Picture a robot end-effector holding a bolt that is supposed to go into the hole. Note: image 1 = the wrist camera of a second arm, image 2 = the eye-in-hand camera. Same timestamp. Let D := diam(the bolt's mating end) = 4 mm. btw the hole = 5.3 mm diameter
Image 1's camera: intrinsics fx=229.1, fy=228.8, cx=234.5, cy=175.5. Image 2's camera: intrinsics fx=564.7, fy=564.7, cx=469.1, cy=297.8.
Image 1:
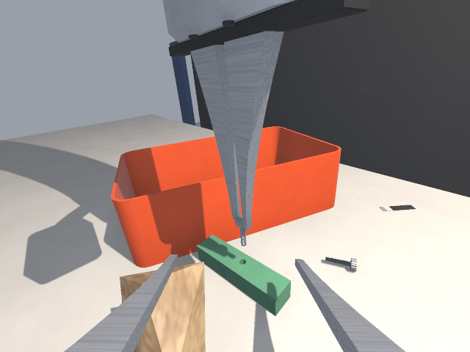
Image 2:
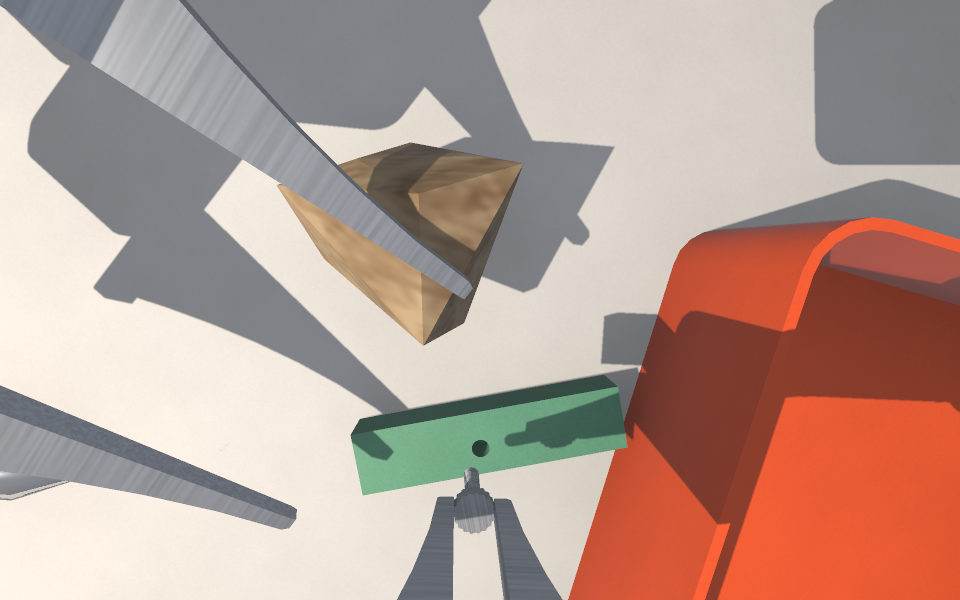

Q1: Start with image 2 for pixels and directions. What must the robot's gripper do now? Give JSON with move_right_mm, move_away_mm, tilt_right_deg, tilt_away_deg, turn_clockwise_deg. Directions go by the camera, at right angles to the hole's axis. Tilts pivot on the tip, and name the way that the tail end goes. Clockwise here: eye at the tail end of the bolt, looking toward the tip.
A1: {"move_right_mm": 3.2, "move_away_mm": 0.3, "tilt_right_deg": 0, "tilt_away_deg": 0, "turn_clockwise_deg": 0}
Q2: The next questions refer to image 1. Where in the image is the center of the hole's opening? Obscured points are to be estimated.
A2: (242, 261)
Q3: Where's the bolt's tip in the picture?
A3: (243, 244)
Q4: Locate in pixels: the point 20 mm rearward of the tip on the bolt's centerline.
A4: (242, 222)
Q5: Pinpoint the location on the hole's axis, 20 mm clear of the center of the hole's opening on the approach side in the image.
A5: (241, 241)
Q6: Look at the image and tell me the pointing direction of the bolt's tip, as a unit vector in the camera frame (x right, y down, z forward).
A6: [0.08, 0.91, 0.41]
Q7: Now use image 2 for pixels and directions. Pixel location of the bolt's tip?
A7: (471, 474)
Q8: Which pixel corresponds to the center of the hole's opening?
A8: (480, 448)
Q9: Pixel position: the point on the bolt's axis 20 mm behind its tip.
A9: (473, 508)
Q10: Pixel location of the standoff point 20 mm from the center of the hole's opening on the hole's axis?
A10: (483, 474)
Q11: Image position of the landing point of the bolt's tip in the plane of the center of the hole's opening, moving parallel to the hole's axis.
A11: (469, 448)
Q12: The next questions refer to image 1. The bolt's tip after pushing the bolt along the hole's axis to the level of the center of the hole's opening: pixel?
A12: (245, 264)
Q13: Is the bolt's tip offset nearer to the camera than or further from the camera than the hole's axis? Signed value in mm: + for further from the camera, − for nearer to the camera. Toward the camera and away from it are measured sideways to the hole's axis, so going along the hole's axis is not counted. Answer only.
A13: -3
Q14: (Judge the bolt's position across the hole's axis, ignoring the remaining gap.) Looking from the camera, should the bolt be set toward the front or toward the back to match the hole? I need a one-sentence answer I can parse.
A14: It should be set toward the back.
